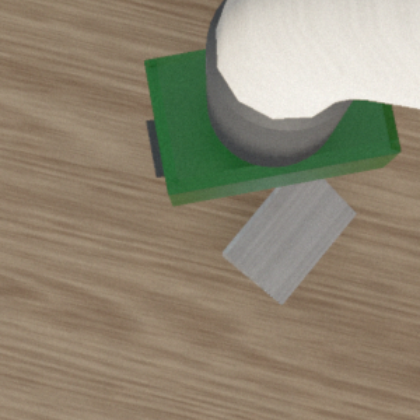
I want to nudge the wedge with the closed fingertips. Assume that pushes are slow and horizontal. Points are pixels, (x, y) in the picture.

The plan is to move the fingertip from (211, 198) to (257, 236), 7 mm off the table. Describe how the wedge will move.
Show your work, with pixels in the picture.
In the picture, it goes mostly right.
The center of mass is at (282, 226).
The push's line passes below the center of mass.
Pushing right, below the center of mass, turns it counterclockwise.
Answer: It slides, and turns counterclockwise by about 30° (seen from above).
